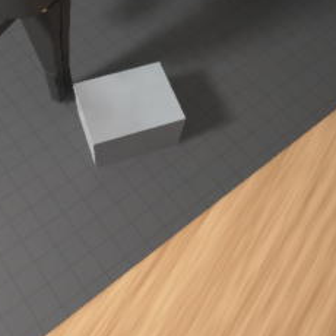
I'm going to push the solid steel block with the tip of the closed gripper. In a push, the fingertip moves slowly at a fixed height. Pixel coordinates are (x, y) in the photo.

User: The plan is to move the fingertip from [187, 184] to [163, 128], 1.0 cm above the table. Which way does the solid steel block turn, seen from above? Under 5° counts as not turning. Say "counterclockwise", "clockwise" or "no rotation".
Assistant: counterclockwise
